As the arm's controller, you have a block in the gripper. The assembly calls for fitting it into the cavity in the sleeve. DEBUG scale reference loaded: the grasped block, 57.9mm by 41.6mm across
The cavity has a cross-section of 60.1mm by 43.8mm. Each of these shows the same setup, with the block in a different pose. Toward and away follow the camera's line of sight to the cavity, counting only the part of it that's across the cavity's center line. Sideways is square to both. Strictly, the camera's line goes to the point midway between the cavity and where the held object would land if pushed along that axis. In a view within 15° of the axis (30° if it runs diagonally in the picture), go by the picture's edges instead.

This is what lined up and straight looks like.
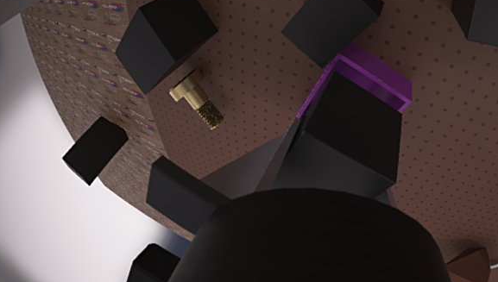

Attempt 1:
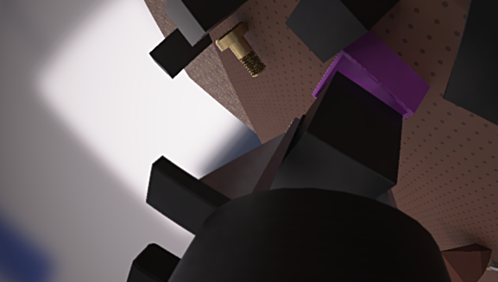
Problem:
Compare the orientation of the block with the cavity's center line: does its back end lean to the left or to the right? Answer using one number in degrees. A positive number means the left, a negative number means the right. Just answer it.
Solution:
-12
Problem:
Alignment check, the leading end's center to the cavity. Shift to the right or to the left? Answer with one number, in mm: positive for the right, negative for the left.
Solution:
-3
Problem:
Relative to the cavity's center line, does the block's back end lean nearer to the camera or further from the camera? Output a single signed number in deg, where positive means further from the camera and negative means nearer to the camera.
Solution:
-26

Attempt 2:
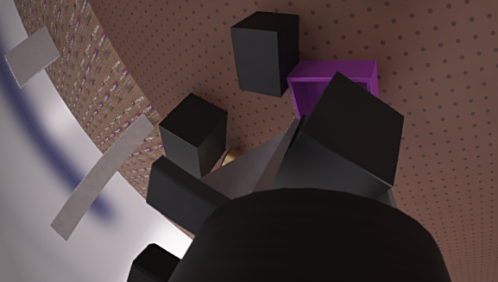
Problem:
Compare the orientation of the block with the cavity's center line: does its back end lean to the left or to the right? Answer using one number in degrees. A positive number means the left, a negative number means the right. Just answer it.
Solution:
1
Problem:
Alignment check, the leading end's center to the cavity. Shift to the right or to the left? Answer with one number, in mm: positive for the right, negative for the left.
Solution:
-5
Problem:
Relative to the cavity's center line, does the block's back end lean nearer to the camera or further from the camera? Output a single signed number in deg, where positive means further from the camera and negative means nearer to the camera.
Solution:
1

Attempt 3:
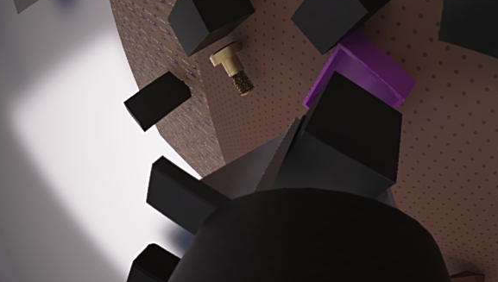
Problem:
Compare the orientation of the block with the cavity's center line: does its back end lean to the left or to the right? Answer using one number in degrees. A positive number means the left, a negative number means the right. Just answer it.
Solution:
-14
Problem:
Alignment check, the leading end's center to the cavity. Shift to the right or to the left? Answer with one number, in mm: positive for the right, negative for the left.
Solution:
-8
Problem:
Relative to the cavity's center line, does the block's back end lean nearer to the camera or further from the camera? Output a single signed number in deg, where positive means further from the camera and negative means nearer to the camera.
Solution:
-11

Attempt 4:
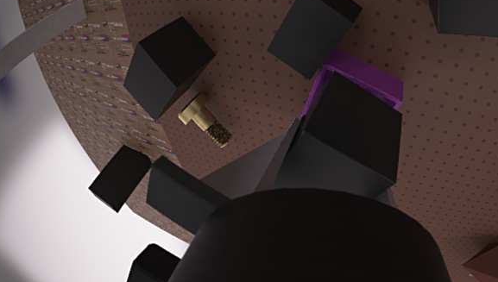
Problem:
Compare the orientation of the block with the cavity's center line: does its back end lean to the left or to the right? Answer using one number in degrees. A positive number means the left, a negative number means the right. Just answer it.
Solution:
0
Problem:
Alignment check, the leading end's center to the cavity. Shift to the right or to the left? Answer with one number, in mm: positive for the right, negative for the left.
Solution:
-1
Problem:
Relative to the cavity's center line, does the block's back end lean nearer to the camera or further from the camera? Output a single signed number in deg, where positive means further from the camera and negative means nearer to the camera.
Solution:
0

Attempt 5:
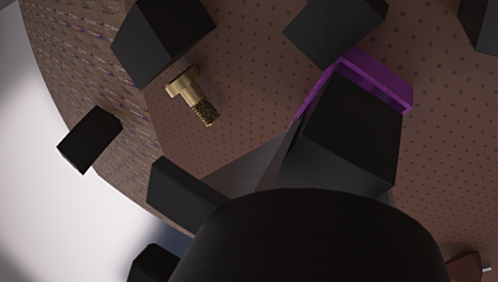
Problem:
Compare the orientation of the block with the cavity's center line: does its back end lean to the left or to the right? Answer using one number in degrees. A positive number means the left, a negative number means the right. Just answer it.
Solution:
0
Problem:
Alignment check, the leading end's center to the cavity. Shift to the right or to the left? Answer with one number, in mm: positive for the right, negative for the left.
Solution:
0
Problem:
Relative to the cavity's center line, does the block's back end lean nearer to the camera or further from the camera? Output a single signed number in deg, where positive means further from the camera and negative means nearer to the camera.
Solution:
1

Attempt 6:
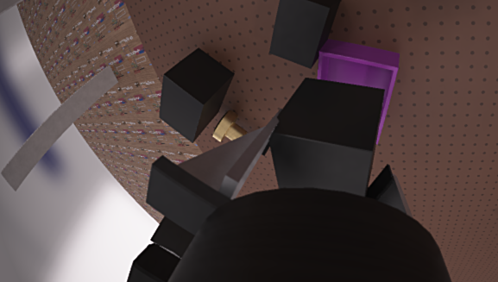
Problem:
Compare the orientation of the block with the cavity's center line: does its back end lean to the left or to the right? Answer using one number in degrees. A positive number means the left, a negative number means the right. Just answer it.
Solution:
1
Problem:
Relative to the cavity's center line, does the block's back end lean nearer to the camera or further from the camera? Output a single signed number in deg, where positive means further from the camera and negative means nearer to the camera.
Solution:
-2
